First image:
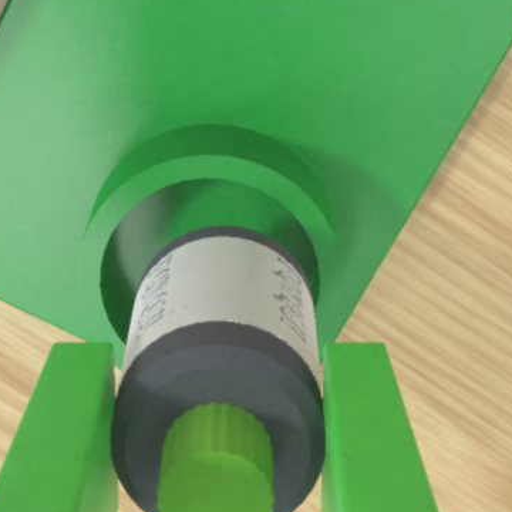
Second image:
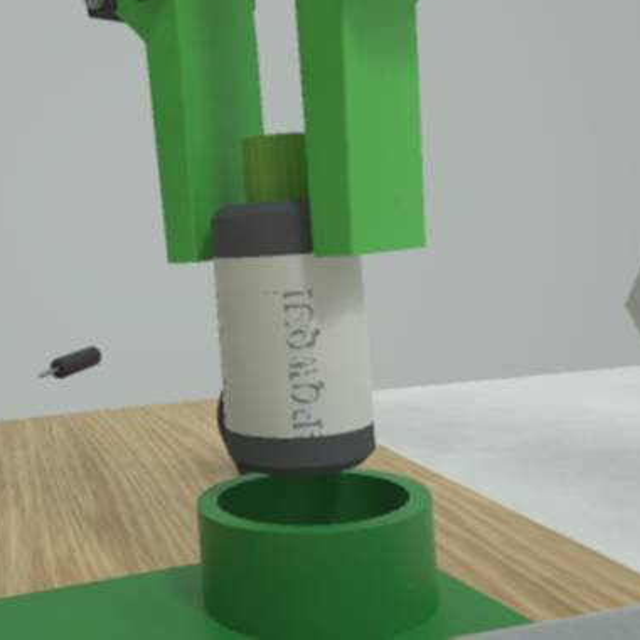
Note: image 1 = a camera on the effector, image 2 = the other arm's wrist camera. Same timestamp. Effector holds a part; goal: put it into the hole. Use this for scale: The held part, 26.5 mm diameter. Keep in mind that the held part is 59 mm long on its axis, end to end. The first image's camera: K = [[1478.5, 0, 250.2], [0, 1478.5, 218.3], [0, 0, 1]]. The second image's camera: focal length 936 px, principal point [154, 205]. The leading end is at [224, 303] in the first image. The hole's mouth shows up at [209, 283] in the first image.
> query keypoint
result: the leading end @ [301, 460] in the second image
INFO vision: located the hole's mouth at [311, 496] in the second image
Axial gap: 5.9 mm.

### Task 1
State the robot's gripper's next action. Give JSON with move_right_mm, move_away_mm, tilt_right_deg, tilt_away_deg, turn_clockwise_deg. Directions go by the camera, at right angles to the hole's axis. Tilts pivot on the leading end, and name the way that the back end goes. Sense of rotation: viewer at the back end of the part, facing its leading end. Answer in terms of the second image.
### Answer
{"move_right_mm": 1.3, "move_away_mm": -2.2, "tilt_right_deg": 0, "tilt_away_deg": 0, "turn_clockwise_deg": 0}
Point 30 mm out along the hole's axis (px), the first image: [204, 365]
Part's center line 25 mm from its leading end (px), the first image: [221, 374]
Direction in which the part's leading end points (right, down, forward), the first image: [0.00, -0.33, 0.94]
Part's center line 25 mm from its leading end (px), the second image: [291, 321]
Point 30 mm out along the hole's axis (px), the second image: [298, 327]
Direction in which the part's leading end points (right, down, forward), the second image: [0.07, 1.00, -0.03]
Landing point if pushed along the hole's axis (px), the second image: [304, 492]
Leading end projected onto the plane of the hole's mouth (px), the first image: [225, 289]
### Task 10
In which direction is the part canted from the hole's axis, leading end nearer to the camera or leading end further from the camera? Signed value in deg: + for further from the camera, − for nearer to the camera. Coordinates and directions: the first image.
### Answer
0
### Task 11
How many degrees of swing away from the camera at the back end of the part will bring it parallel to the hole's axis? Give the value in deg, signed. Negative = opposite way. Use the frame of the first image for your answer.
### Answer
0
